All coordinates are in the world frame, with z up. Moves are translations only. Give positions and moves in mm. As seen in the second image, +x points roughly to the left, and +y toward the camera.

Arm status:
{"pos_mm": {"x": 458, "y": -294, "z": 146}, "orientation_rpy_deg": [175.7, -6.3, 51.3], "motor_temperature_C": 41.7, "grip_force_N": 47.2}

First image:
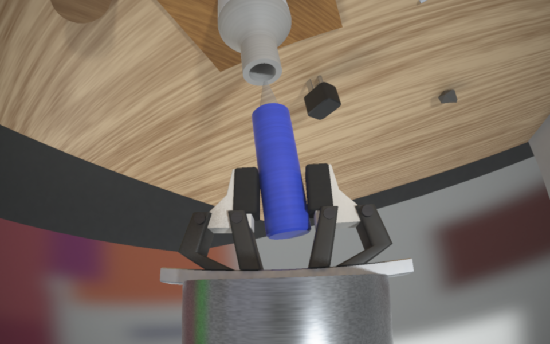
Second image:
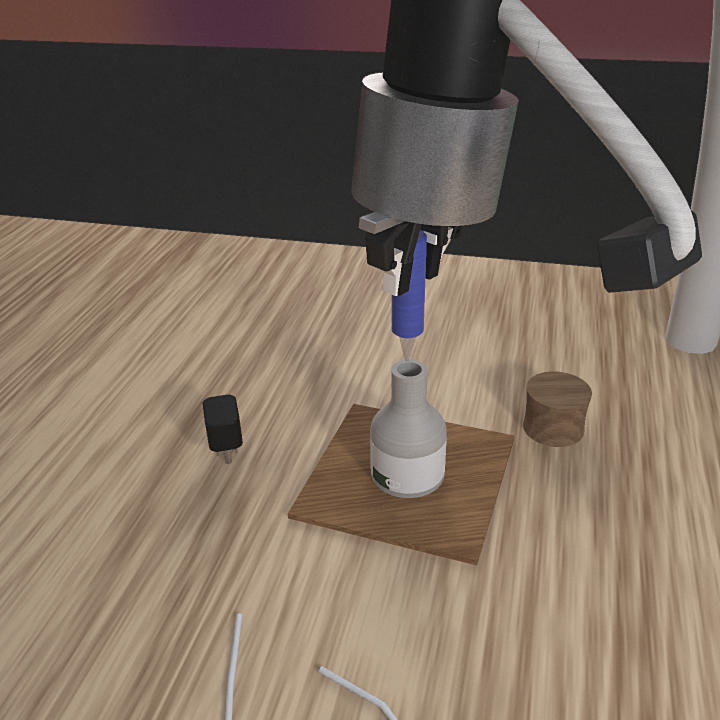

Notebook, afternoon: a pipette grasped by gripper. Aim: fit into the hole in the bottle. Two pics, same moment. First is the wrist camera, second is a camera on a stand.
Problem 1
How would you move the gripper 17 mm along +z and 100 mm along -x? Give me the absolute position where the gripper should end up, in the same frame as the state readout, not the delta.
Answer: {"x": 358, "y": -294, "z": 163}
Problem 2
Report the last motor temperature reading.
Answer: 41.7 C
